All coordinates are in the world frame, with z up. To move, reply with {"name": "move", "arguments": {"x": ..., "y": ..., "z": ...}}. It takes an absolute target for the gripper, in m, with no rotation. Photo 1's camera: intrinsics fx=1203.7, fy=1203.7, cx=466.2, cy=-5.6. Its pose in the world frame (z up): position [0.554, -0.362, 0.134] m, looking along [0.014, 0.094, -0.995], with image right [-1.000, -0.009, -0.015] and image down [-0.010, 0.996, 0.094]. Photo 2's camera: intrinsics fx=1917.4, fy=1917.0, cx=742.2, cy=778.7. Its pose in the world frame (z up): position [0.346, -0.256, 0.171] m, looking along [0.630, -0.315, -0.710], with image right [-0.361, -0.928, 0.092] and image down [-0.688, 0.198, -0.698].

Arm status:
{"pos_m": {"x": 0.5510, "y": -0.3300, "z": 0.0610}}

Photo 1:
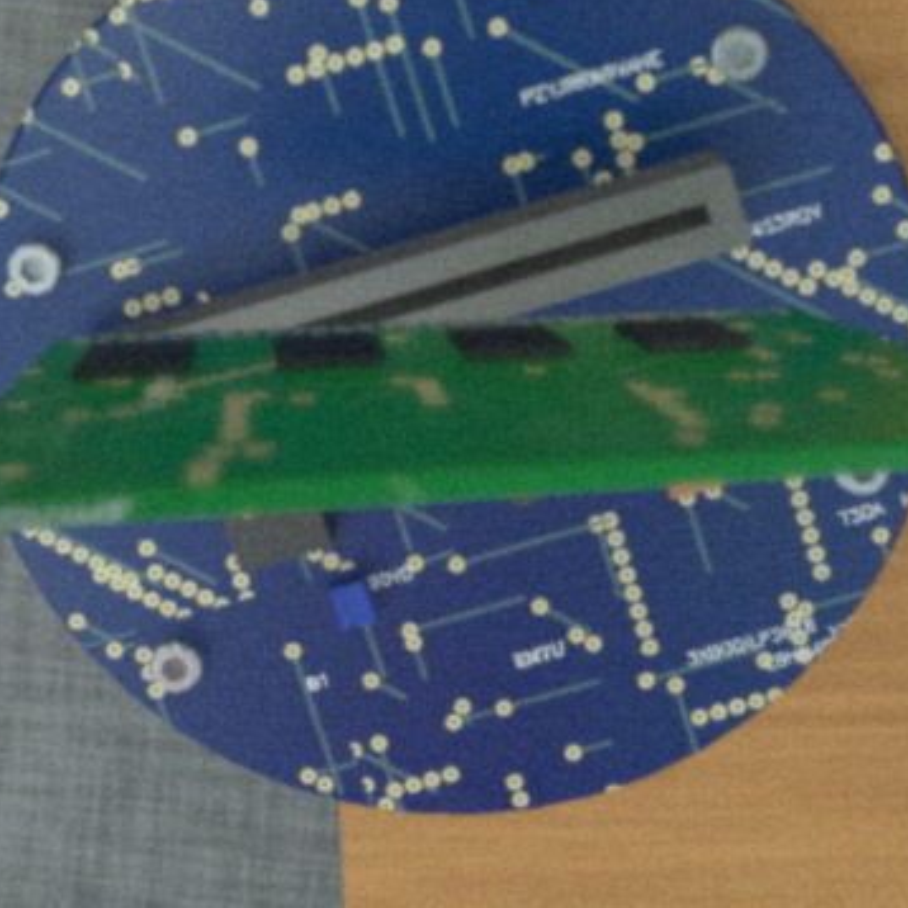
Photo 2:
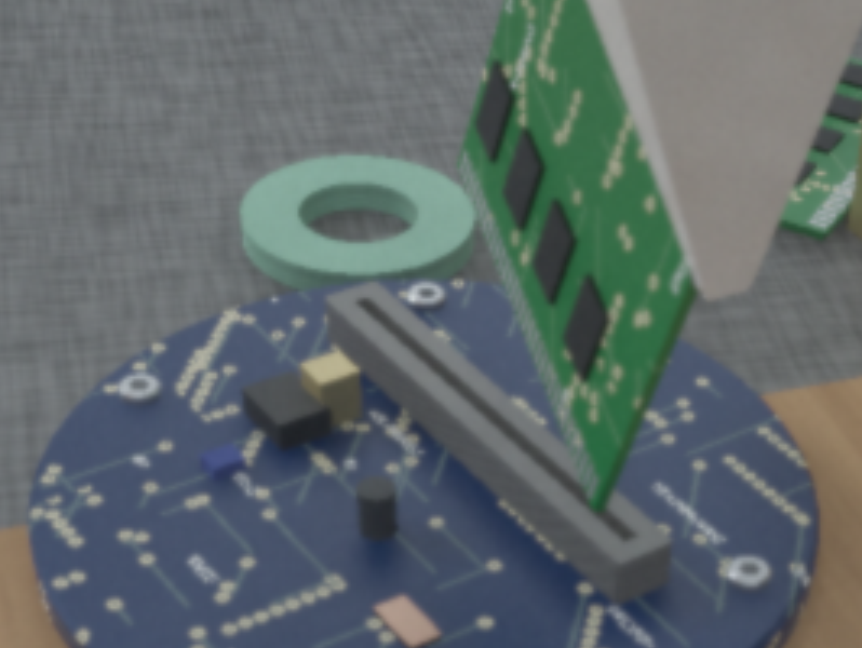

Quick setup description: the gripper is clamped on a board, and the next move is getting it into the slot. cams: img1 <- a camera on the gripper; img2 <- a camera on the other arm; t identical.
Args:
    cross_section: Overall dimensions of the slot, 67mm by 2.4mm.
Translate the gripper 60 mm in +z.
{"name": "move", "arguments": {"x": 0.5510, "y": -0.3300, "z": 0.1210}}
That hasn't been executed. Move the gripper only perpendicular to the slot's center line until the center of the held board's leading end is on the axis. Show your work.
Now at {"x": 0.5510, "y": -0.3300, "z": 0.0610}
Move by {"x": 0.0053, "y": 0.0037, "z": 0.0000}
x: 0.5510 + 0.0053 = 0.5563
y: -0.3300 + 0.0037 = -0.3263
z: 0.0610 + 0.0000 = 0.0610
So: {"name": "move", "arguments": {"x": 0.5563, "y": -0.3263, "z": 0.0610}}
